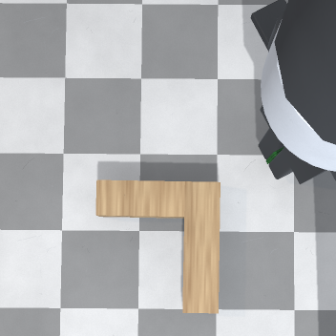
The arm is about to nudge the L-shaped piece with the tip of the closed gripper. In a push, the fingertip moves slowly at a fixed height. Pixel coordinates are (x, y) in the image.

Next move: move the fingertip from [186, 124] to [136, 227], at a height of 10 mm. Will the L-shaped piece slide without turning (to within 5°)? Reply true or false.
false
